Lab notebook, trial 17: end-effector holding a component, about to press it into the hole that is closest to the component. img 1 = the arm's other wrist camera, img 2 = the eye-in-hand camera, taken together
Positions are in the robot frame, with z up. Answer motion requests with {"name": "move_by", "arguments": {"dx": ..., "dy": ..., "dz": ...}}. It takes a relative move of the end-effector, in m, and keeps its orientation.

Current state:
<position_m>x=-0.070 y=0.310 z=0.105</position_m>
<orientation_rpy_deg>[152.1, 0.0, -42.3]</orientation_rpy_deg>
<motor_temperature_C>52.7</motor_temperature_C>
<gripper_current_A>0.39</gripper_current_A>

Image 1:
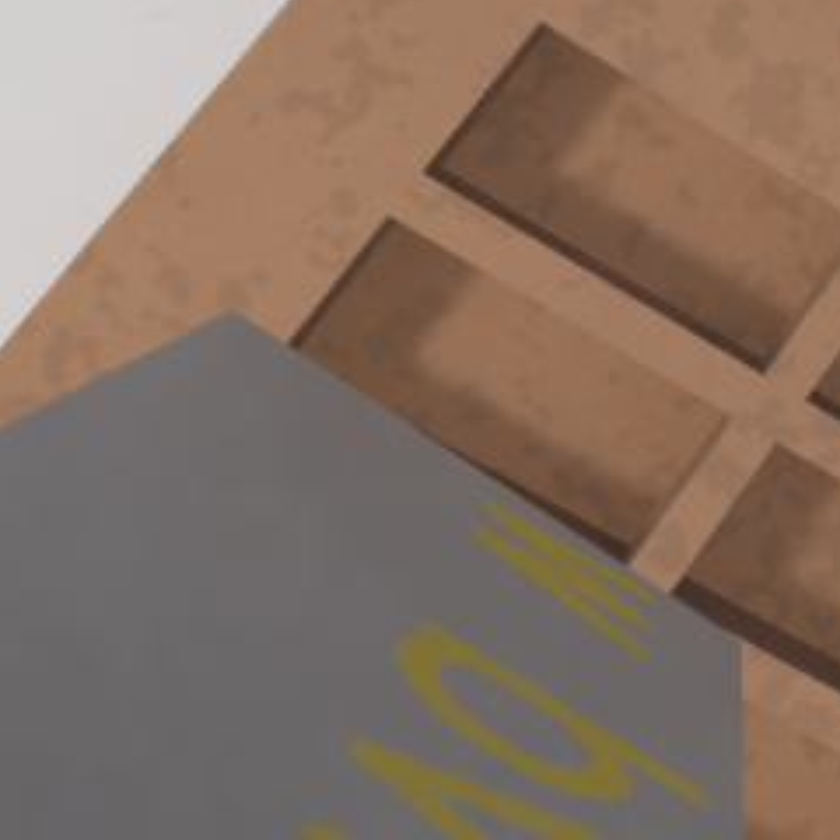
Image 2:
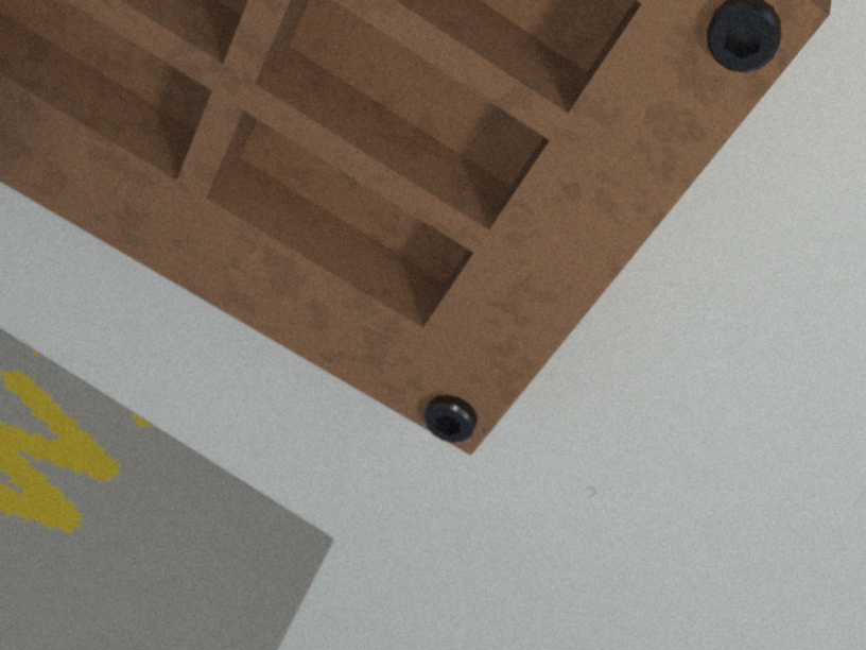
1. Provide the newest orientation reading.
[152.1, 0.0, -42.3]
